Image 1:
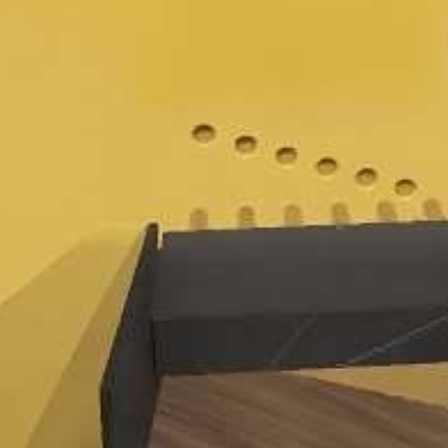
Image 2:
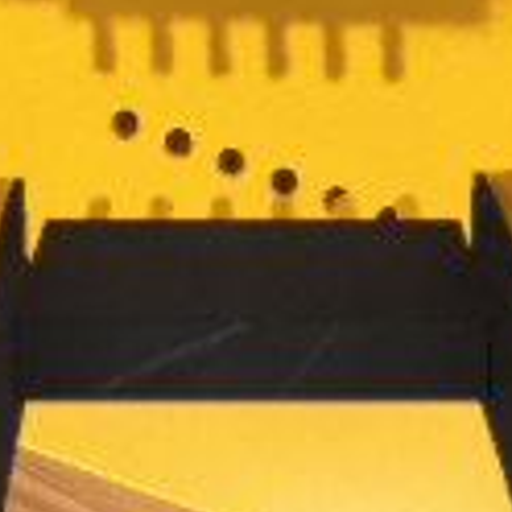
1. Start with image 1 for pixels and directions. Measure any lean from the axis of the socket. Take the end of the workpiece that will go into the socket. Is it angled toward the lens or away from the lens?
Away from the lens
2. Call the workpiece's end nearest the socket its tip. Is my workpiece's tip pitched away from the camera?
Yes.
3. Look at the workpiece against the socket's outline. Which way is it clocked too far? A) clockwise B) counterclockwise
B
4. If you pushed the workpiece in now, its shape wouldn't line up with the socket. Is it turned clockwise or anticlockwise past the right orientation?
It's turned anticlockwise past it.
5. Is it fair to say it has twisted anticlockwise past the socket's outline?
Yes
